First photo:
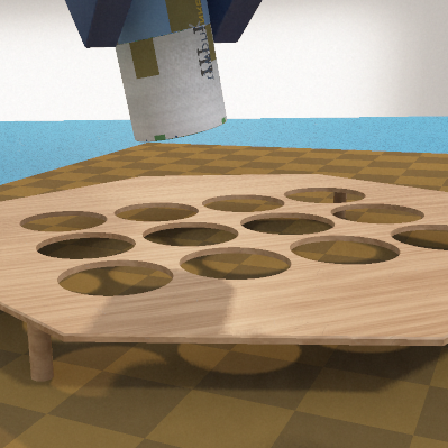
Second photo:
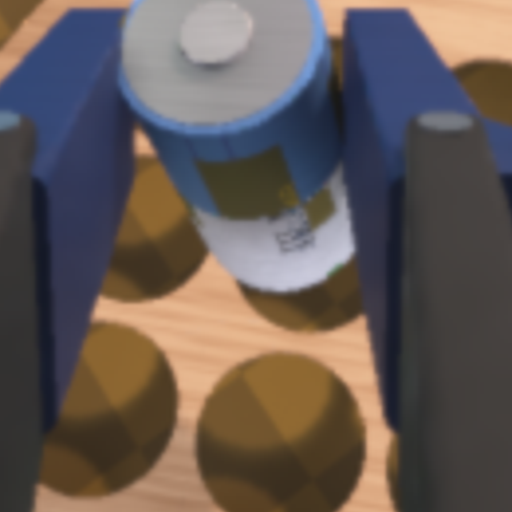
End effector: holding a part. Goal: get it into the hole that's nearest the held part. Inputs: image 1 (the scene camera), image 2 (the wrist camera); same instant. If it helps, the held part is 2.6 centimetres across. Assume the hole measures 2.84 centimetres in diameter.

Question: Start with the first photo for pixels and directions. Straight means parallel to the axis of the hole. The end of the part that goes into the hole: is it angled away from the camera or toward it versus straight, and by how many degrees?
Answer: Away from the camera, 2°
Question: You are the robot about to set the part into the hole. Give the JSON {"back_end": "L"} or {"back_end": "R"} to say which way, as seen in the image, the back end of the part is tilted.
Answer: {"back_end": "L"}
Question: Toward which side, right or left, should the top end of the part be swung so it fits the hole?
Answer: right
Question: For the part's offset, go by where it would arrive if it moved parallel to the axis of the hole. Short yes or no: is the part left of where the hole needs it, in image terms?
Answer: Yes
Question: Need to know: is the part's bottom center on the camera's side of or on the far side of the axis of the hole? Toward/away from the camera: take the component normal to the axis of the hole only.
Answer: camera's side
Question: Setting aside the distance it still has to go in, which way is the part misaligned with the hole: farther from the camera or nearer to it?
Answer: Nearer
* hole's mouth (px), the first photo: (190, 233)
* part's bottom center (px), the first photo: (180, 130)
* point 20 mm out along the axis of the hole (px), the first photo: (189, 166)
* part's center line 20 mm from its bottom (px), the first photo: (166, 56)
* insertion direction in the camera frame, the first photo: [0.03, 0.95, 0.30]
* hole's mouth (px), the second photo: (309, 253)
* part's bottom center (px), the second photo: (284, 209)
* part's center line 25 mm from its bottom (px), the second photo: (255, 134)
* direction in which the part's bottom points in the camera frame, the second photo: [0.17, 0.59, 0.79]
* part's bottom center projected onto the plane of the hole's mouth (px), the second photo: (283, 272)
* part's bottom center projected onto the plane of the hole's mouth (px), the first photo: (182, 238)
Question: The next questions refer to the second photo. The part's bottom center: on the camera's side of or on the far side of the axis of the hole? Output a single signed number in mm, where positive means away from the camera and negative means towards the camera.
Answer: -4
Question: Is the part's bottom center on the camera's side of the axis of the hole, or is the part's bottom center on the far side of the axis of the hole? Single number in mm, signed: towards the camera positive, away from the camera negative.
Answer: 4
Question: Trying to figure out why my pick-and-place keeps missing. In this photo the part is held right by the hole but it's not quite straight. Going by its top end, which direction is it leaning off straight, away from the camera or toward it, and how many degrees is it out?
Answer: Away from the camera, 3°
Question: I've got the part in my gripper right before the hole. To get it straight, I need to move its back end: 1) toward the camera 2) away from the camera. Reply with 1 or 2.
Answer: 1
